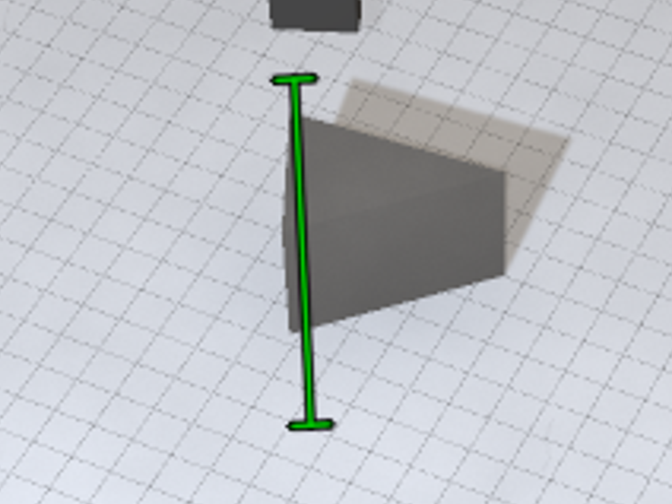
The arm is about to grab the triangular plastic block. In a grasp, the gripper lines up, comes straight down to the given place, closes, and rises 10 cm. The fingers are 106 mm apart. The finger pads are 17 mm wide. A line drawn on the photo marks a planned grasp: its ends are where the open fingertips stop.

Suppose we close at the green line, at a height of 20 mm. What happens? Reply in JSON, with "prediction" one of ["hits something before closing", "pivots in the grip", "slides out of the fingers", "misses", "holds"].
{"prediction": "holds"}
